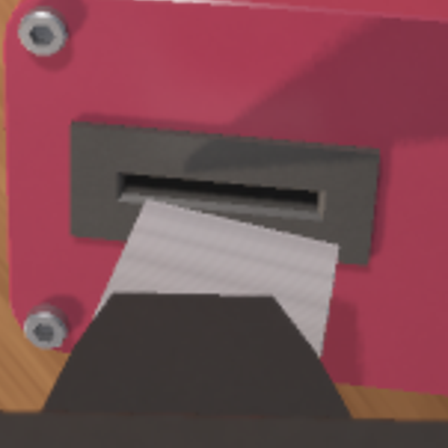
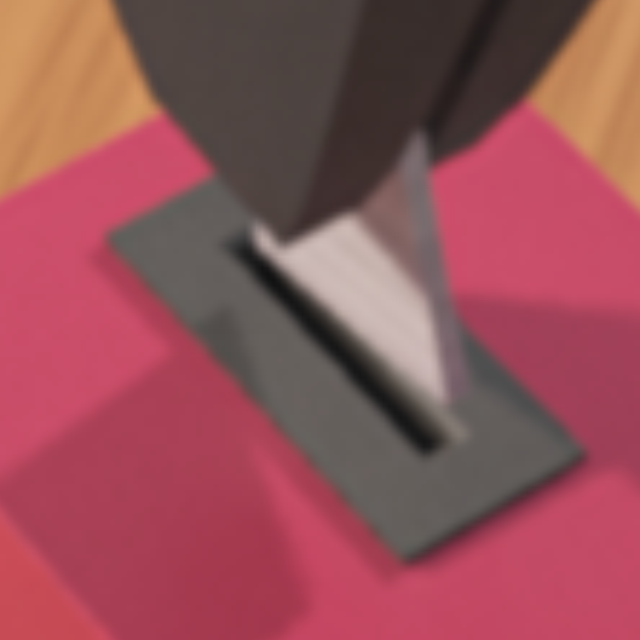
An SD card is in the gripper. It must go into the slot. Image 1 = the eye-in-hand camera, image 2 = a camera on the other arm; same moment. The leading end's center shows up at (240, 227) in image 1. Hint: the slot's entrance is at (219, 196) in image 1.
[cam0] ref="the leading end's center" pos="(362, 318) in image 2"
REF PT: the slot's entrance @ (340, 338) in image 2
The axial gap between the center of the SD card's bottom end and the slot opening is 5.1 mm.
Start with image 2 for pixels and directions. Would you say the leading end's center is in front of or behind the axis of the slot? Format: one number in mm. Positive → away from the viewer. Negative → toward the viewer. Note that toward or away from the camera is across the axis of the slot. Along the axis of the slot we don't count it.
-2.2

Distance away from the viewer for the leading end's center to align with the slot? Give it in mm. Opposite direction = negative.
2.2

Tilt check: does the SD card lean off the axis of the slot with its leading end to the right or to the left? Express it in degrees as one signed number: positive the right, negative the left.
8

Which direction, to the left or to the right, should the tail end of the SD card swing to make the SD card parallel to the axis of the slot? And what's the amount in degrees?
8° right

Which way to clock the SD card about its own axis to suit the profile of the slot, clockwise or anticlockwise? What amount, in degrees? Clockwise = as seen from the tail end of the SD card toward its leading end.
0°

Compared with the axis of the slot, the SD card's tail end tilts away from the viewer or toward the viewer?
Away

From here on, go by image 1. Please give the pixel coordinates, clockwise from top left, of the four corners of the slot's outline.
(122, 176), (319, 195), (318, 216), (122, 197)

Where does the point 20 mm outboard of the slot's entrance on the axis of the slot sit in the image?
(209, 327)

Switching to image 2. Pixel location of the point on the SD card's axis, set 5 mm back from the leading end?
(352, 268)

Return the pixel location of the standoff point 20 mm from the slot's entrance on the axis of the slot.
(338, 160)

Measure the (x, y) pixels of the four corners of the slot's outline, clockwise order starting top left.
(227, 246), (261, 228), (457, 434), (423, 454)

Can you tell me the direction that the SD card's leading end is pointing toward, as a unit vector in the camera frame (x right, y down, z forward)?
[0.17, 0.71, 0.68]

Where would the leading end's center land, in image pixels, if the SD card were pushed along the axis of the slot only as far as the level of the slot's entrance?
(362, 361)

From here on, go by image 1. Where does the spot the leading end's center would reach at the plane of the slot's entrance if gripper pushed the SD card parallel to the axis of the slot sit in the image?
(241, 198)
